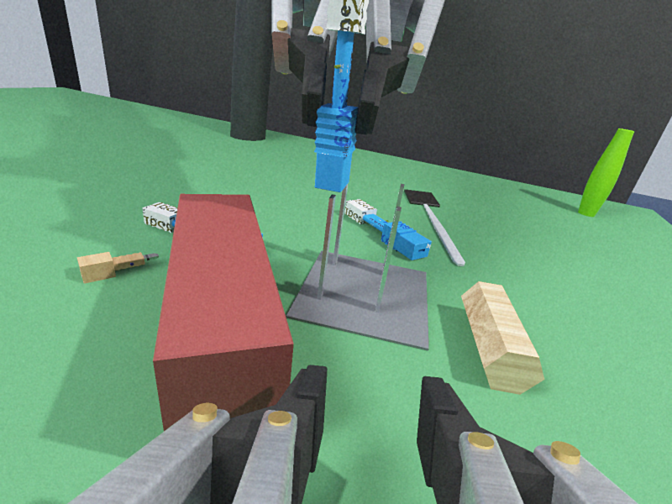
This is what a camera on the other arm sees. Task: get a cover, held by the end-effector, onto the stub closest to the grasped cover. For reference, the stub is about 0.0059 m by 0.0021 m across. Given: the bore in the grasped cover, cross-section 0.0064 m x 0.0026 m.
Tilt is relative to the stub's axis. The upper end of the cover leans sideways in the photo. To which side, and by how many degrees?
Left, 2°

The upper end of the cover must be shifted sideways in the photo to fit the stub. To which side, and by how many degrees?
Right, 2°

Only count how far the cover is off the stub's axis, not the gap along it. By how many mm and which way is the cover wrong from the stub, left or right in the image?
0.8 mm left

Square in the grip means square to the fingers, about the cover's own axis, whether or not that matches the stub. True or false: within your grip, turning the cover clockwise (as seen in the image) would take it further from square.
True
